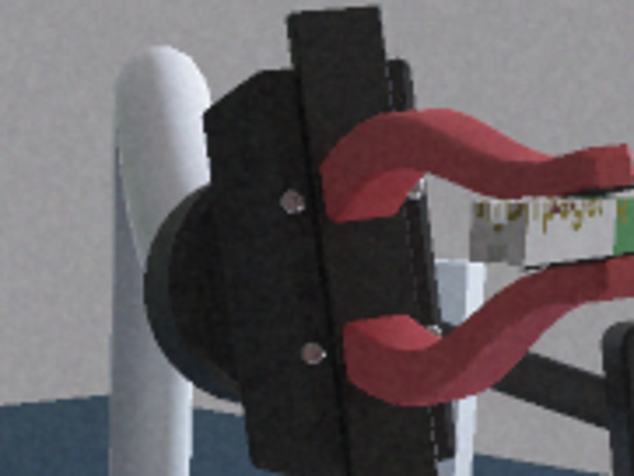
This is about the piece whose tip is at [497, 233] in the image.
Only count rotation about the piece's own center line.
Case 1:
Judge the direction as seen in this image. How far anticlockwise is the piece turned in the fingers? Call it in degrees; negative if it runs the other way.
-11
